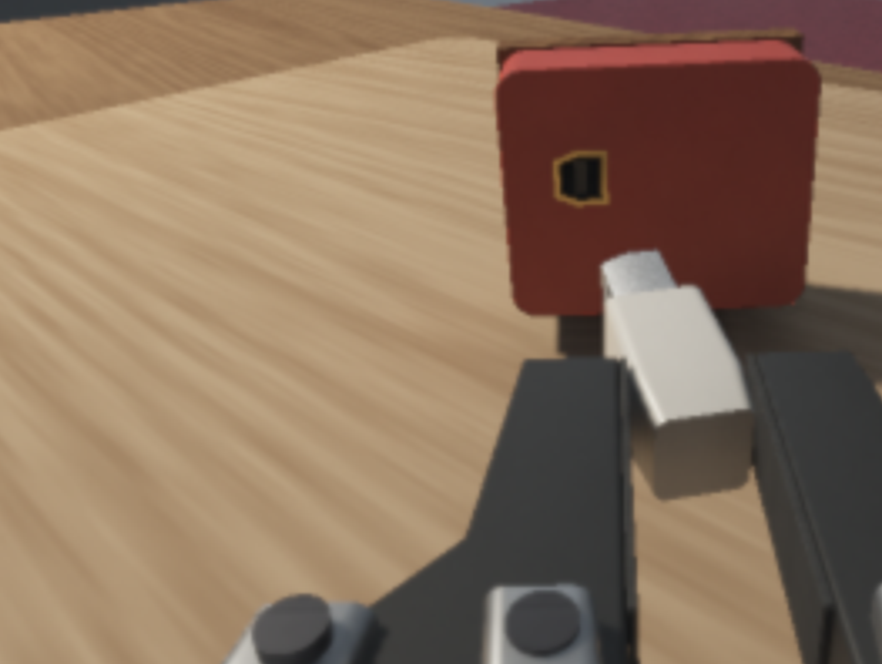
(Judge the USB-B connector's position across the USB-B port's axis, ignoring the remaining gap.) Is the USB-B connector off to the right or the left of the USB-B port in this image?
The right
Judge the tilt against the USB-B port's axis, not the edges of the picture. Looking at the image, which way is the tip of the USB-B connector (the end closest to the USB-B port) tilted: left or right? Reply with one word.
left
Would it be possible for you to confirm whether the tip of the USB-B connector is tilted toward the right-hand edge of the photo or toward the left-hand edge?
It is tilted toward the left-hand edge.
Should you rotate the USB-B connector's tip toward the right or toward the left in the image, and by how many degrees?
Toward the right, 9°
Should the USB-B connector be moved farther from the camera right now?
Yes
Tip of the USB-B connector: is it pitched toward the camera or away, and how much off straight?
Toward, 6°
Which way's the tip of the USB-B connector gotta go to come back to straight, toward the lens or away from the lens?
Away
